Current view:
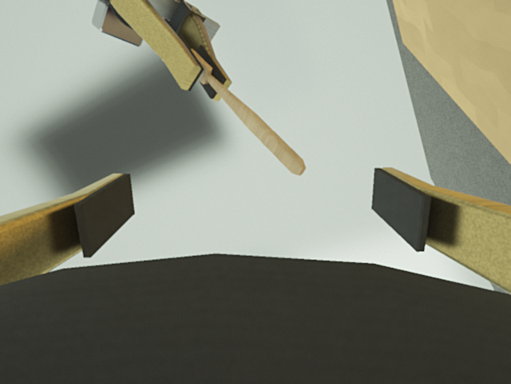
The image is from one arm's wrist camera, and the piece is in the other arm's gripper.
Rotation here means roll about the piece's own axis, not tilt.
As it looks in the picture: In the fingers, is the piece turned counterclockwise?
Yes
